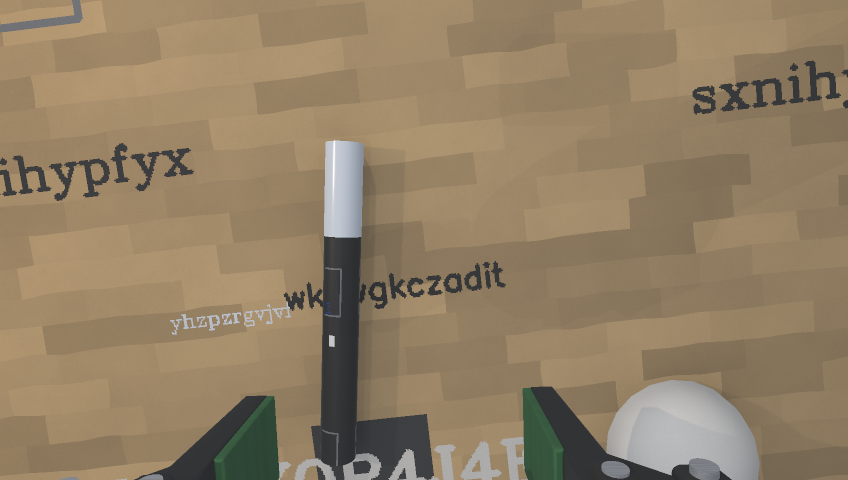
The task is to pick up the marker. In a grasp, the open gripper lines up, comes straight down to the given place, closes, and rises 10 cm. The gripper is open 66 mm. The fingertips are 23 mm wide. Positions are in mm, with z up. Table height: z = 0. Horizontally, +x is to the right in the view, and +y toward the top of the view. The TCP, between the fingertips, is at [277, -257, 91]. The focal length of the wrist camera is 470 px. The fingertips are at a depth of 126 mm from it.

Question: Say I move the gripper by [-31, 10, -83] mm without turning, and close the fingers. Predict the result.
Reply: It's held firmly, and lifts cleanly.
